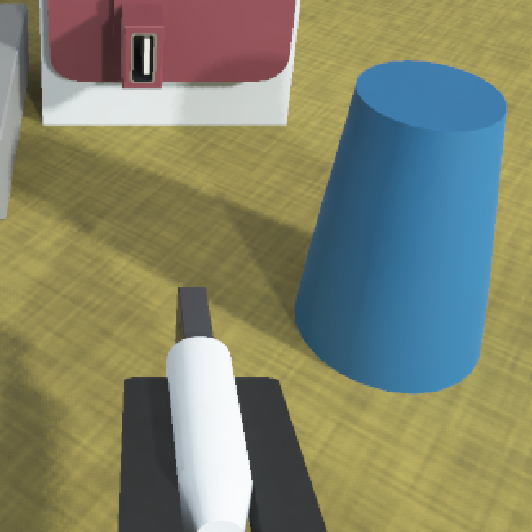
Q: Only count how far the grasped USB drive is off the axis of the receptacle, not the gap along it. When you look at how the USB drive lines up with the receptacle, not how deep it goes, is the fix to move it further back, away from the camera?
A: No

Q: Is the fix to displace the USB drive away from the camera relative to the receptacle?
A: No

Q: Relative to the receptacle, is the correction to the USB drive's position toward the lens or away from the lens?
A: Toward the lens

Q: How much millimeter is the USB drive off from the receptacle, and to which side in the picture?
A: 3.2 mm to the right

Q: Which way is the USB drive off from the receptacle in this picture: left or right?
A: right

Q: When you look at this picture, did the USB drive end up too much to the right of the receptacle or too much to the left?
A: right
